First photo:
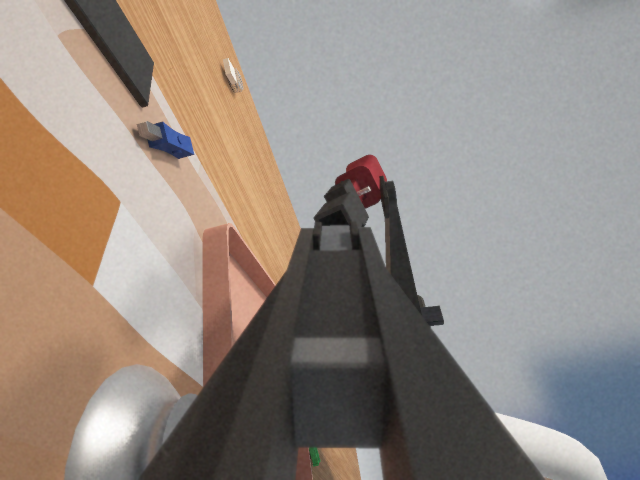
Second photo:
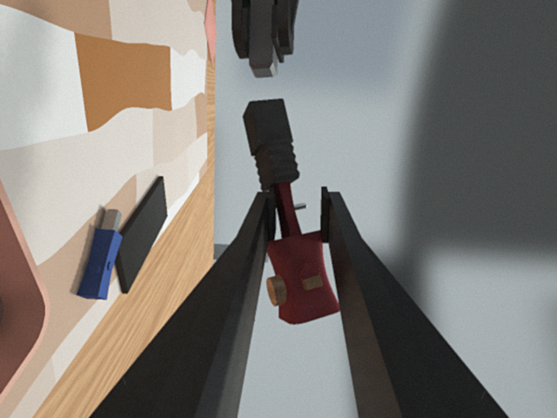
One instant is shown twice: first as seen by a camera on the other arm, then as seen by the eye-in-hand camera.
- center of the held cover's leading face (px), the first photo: (335,225)
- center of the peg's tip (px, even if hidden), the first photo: (335,237)
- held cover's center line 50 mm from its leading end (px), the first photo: (356,191)
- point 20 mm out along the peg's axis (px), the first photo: (335,221)
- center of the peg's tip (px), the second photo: (263,73)
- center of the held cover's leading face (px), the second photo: (262,107)
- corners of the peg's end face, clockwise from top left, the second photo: (253,69), (269,68), (273,76), (257,78)
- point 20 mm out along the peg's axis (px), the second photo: (262,120)
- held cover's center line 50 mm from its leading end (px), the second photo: (289,228)
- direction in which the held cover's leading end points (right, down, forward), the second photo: [-0.22, -0.97, 0.09]
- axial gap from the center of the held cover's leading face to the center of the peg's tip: 15 mm
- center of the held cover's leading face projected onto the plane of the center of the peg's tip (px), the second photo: (263,73)
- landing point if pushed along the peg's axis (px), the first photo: (335,237)
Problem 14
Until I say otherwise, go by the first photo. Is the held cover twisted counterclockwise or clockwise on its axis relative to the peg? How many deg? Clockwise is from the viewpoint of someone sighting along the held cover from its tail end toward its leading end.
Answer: clockwise, 27°
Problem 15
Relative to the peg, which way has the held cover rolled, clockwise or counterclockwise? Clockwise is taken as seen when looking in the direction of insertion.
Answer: clockwise
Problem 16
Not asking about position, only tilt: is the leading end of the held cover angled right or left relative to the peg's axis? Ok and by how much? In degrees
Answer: left, 13°
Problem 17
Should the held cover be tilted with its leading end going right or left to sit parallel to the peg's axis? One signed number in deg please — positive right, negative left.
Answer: +13
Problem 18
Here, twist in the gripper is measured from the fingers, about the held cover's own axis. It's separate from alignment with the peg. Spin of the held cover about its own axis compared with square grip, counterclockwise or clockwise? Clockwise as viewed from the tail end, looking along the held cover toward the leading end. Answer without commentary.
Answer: clockwise
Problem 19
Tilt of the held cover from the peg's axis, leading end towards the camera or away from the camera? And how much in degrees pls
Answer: away, 4°
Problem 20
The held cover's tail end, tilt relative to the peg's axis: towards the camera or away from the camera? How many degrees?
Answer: towards, 4°
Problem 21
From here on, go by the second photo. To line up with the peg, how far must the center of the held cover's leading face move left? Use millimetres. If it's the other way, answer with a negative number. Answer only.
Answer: 0
